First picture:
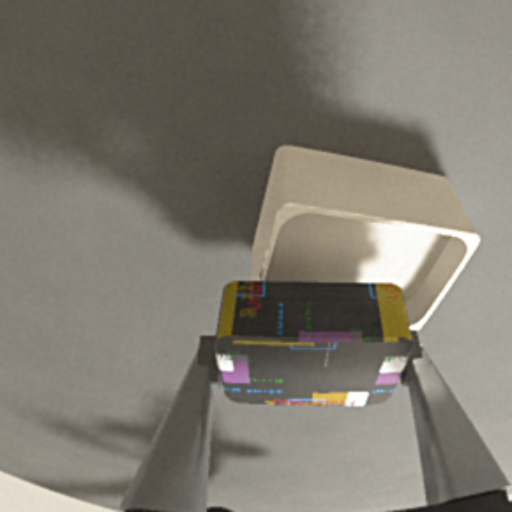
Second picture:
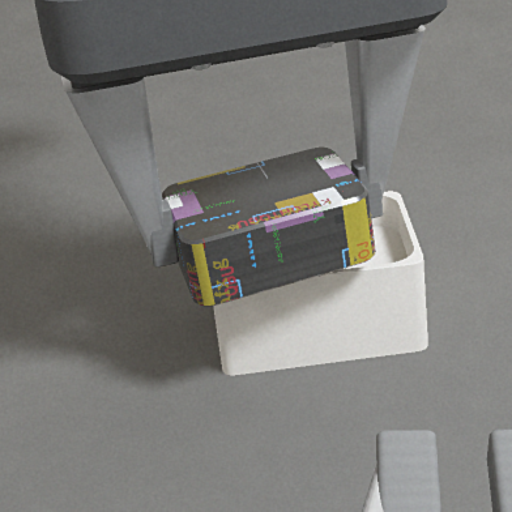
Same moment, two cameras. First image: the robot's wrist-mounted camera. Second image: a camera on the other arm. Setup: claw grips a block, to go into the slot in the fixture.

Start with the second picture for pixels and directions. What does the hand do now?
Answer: Tilt the block's back end 3 degrees right, pivoting on its leading end. Turn it 12 degrees clockwise, as seen from its back end. Move the block 13 mm right and 18 mm away from the camera. Then guide it straight in.
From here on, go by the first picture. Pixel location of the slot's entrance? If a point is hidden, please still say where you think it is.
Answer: (362, 280)
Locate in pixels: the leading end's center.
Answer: (310, 321)
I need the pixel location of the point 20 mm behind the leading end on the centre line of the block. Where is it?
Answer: (311, 372)
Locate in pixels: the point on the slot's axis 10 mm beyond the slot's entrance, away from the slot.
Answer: (367, 304)
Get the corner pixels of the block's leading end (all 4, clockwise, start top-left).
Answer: (224, 279), (401, 282), (379, 352), (234, 350)
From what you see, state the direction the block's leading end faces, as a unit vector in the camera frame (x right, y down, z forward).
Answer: [0.05, -0.63, 0.77]
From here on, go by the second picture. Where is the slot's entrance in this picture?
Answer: (311, 235)
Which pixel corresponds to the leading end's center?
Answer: (272, 253)
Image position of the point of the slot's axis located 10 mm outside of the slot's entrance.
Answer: (308, 208)
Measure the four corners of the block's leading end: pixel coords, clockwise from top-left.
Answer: (174, 248), (335, 204), (377, 258), (200, 309)
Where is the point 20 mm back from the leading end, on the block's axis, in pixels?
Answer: (263, 196)
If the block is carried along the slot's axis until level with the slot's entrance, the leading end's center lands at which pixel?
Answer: (274, 266)
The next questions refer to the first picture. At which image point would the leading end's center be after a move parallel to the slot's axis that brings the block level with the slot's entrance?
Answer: (309, 310)
